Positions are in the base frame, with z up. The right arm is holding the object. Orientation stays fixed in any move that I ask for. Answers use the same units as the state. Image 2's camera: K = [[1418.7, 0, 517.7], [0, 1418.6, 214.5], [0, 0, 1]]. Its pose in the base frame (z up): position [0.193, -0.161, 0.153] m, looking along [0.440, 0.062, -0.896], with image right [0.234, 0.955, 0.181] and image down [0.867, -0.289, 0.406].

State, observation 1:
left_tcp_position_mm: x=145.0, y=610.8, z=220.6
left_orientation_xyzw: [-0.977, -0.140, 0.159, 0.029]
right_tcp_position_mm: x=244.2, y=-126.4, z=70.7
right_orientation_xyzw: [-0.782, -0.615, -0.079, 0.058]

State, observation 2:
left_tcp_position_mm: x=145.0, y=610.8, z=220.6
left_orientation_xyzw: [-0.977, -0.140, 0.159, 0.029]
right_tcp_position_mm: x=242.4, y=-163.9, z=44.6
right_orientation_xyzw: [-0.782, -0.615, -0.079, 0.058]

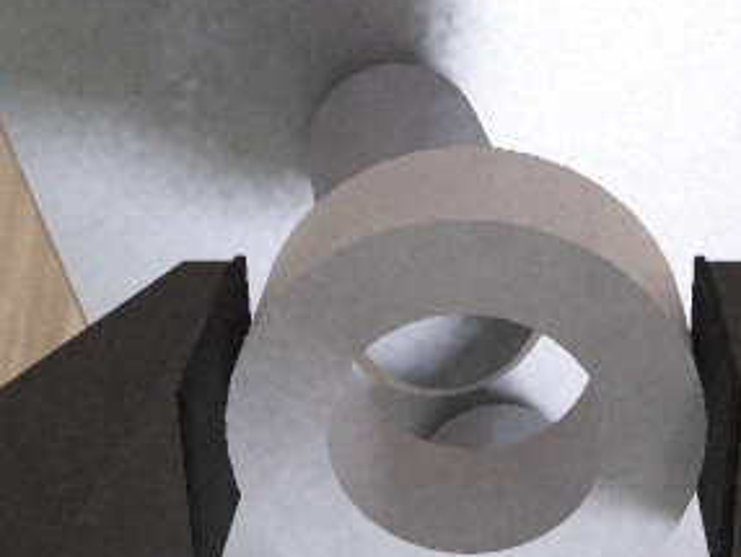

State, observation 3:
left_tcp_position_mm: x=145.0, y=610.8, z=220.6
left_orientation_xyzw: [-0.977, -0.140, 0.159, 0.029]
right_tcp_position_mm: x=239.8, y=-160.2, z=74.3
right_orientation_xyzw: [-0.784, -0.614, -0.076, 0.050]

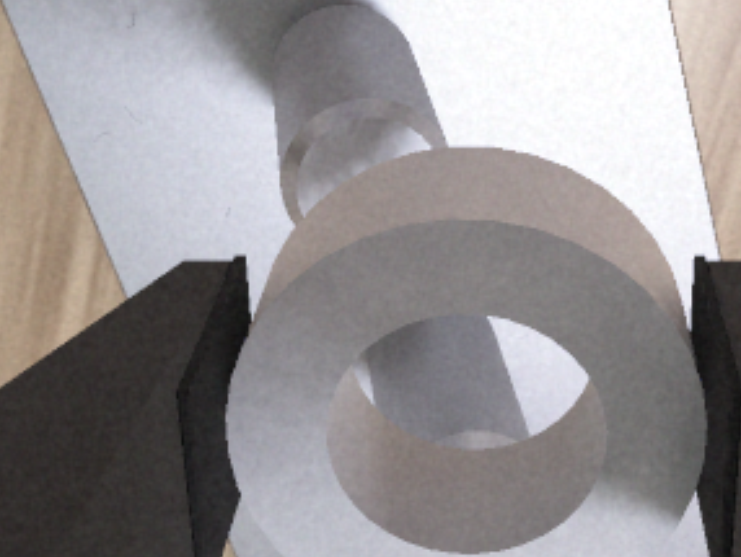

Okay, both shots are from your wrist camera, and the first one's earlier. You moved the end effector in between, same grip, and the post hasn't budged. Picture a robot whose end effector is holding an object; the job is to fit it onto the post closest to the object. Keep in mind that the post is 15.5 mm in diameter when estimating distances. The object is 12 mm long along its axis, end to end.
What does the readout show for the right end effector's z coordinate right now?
74.3 mm

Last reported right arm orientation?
[-0.784, -0.614, -0.076, 0.050]

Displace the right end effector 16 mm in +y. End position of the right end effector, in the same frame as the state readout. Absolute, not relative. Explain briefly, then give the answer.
Now at x=239.8, y=-160.2, z=74.3
Move by x=0.0, y=16.0, z=0.0
x: 239.8 + 0.0 = 239.8
y: -160.2 + 16.0 = -144.2
z: 74.3 + 0.0 = 74.3
=> x=239.8, y=-144.2, z=74.3
